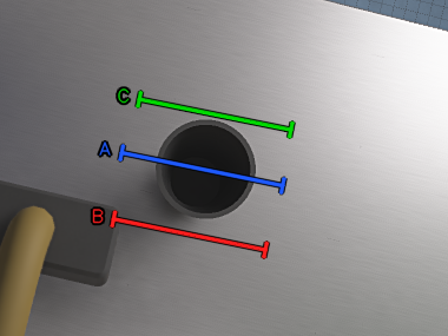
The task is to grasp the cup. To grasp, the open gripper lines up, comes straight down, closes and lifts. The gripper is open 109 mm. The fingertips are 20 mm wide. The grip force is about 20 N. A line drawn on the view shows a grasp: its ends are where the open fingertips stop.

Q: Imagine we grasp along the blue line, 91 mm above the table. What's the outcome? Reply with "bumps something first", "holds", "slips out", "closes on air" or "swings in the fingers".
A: holds
